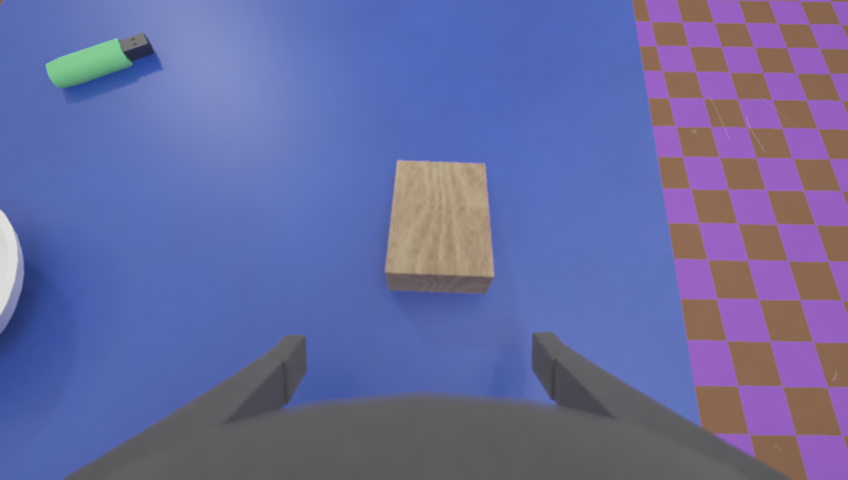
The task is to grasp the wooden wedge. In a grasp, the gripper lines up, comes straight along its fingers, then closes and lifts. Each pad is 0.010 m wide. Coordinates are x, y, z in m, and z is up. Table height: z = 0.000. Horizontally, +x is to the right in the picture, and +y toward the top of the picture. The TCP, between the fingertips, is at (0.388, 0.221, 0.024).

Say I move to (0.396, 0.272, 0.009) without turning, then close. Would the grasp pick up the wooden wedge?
Yes
